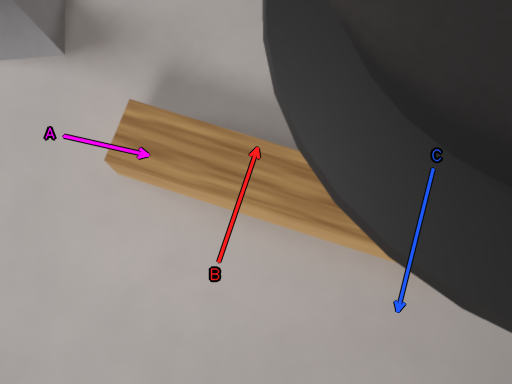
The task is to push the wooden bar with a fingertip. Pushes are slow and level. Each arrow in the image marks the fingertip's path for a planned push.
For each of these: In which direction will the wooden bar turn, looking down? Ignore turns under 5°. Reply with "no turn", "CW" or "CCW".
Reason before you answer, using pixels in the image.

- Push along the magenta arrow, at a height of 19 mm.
Center of mass: (287, 189)
Path: (64, 136) to (147, 155)
The line of the push goes through the center of mass.
That leaves almost no lever to turn it.
Answer: no turn
